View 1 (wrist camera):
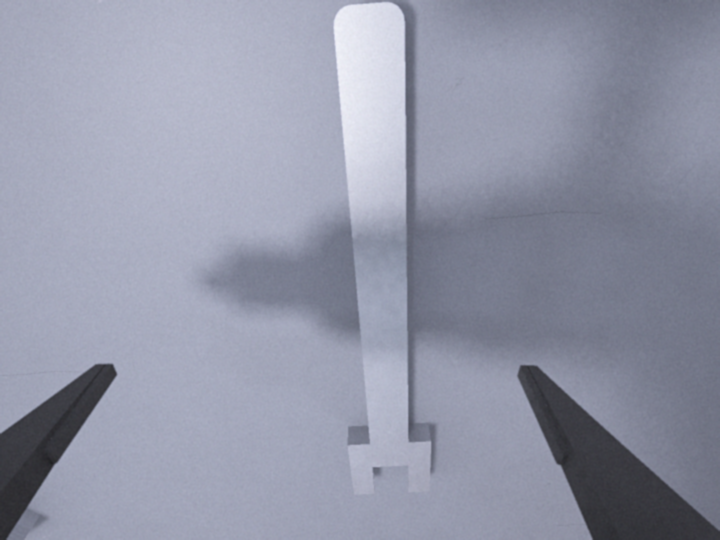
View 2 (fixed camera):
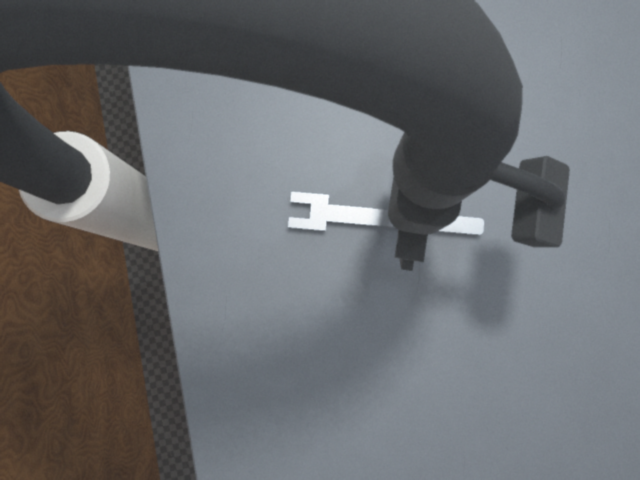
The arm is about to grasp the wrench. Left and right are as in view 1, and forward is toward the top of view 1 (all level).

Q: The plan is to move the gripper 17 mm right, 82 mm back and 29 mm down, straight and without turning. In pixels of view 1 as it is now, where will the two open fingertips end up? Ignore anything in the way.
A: [250, 459] and [495, 459]

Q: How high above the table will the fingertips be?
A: 11 mm

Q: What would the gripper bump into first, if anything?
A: Nothing

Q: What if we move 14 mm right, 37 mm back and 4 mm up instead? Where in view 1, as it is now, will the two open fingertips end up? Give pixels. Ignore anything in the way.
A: [193, 469] and [544, 469]

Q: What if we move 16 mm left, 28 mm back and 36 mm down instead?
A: [144, 353] and [426, 354]
